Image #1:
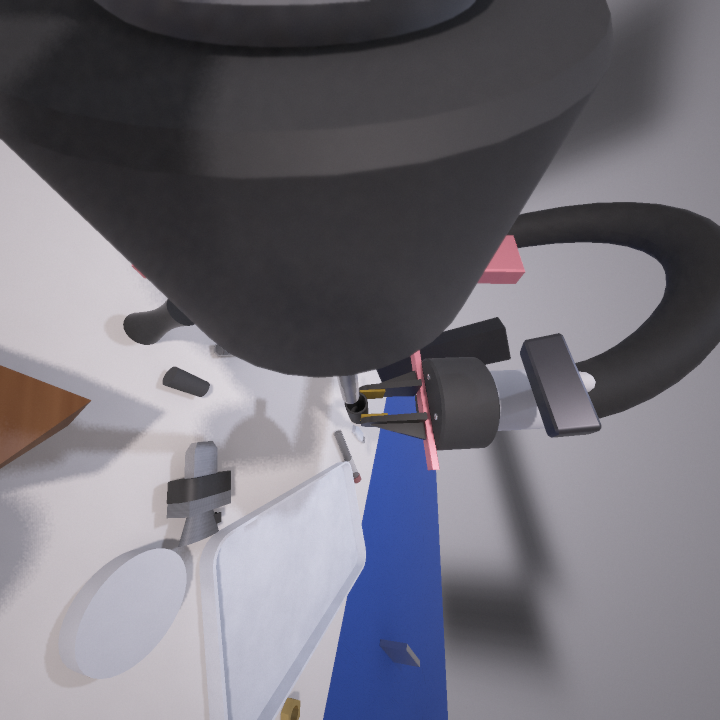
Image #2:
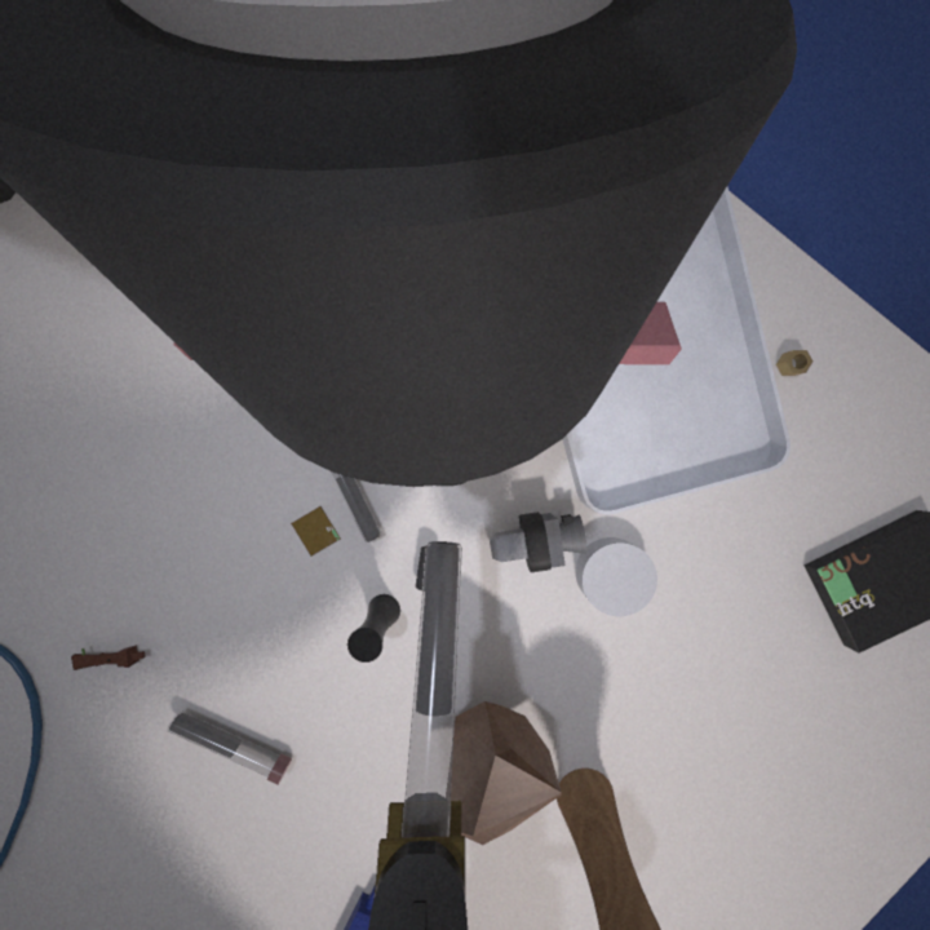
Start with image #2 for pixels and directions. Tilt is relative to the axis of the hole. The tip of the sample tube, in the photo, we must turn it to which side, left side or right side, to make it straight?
left
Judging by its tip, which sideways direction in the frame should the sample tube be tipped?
Left
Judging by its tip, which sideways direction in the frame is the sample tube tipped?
Right
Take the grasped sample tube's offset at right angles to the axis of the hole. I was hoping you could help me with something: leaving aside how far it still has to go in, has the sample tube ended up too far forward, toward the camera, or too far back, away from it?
back
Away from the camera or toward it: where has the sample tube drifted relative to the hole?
Away from it
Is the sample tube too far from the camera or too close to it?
Too far from the camera, by 2.8 mm.
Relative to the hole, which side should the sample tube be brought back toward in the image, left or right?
Left
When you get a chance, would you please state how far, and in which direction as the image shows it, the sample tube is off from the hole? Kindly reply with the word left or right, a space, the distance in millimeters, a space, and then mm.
right 1.4 mm
